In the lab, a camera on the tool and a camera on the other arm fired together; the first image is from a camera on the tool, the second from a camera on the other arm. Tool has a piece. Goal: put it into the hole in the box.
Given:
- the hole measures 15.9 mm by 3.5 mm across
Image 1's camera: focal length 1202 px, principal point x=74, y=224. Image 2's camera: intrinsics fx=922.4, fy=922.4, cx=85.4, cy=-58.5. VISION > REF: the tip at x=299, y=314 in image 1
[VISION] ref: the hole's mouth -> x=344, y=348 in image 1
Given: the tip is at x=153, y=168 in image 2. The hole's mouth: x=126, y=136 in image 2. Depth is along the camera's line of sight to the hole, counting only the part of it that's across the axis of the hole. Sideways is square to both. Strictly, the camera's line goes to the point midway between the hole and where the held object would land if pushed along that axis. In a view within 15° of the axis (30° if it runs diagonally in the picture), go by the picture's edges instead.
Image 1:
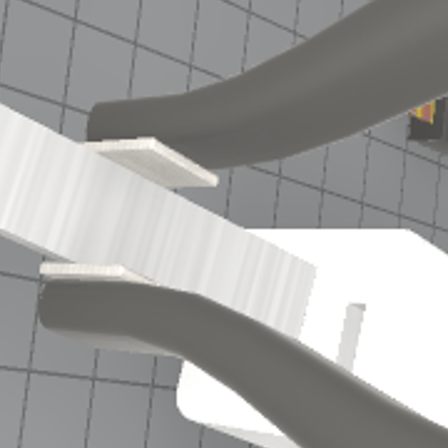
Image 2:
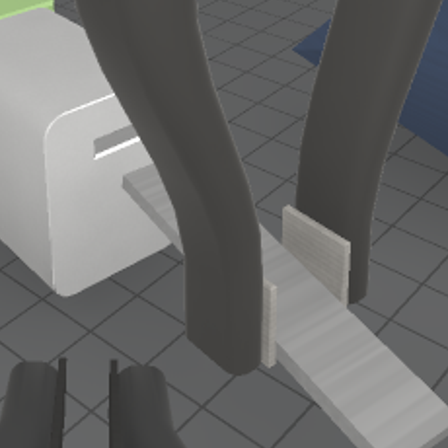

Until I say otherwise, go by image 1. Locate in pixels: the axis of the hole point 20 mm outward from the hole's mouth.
x=272, y=312
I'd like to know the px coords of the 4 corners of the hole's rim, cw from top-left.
x=345, y=301, x=363, y=302, x=344, y=398, x=325, y=395
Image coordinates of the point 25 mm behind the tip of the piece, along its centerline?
x=178, y=255
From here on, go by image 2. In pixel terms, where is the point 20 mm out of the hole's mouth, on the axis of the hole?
x=188, y=176
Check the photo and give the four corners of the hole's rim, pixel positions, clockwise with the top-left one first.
x=96, y=141, x=155, y=117, x=155, y=131, x=97, y=156
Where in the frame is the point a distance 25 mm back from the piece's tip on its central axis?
x=233, y=250
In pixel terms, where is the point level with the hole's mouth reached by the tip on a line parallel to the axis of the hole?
x=118, y=144
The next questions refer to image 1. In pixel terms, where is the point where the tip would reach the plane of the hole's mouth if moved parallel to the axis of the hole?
x=340, y=335
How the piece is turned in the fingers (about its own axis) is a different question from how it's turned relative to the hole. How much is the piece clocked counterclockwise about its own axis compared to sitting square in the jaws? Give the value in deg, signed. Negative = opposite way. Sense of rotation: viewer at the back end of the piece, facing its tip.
0
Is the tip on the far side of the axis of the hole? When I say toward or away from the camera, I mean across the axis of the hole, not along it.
yes
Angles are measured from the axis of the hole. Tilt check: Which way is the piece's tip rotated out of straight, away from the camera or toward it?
The tip is rotated 12° toward the camera.
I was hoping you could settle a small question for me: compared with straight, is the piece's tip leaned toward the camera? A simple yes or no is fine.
Yes
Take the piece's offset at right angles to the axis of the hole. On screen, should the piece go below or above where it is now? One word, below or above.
below
